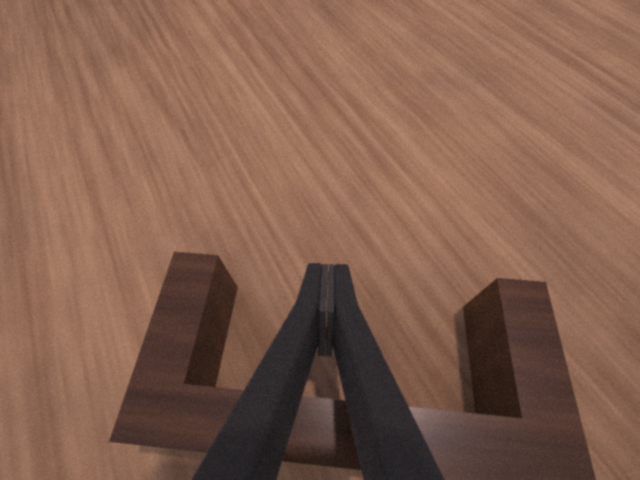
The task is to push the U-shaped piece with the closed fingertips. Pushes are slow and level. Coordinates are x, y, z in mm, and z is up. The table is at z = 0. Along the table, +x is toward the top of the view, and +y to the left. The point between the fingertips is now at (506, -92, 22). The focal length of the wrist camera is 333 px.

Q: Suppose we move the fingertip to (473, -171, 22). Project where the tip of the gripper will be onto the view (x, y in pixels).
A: (564, 376)

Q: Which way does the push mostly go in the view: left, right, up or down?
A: right

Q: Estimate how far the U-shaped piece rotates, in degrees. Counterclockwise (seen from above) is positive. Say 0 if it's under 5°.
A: -9
